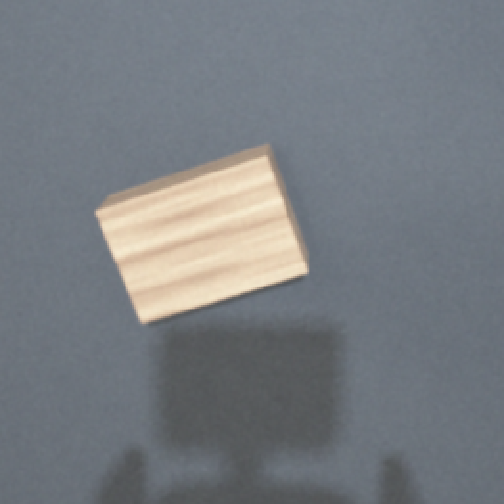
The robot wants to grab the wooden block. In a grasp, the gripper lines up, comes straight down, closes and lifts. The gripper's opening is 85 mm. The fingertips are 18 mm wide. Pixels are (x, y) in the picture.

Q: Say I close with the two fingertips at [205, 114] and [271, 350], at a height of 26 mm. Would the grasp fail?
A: Yes.
